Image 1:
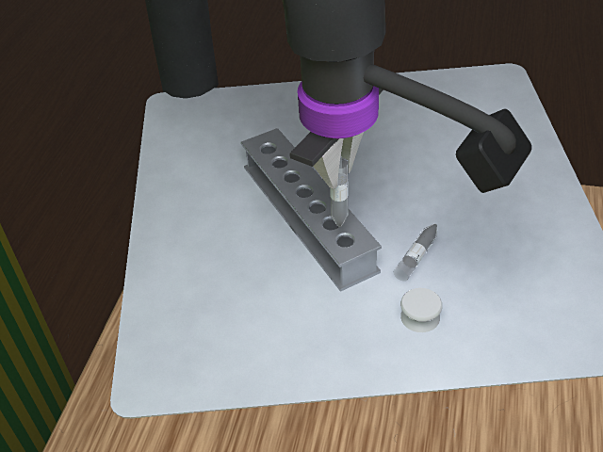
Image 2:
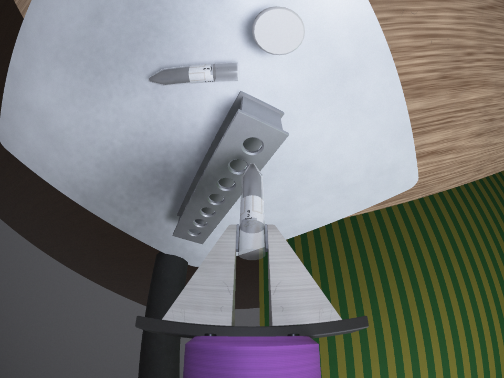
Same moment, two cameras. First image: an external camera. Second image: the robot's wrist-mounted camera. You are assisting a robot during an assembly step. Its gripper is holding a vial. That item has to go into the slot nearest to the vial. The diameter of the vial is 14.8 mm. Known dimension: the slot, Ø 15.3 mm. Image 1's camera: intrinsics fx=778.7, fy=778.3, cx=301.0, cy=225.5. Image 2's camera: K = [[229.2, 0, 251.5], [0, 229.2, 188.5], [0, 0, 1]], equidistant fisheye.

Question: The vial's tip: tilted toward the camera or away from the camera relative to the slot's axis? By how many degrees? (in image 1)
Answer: 0°

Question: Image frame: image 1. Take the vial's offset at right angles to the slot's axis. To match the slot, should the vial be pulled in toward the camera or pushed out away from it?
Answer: Pulled in

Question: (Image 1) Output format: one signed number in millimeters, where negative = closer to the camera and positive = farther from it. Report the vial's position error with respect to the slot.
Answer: 3.0

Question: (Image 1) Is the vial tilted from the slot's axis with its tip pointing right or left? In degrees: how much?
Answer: 1° left

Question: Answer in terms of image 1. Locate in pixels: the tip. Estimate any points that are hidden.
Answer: (339, 225)

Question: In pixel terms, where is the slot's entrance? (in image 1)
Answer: (345, 240)

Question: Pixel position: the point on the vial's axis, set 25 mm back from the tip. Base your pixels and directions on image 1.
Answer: (339, 205)

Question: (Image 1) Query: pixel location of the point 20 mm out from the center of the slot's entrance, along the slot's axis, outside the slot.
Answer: (344, 224)

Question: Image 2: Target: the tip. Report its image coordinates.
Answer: (252, 164)

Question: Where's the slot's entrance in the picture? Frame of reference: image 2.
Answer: (252, 146)

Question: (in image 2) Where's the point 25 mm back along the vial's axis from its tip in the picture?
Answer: (252, 189)

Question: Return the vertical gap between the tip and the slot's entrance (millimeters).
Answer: 15.3

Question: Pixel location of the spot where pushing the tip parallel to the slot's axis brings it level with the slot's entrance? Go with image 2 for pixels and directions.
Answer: (252, 151)

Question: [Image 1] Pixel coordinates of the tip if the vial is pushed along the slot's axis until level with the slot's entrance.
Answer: (339, 237)
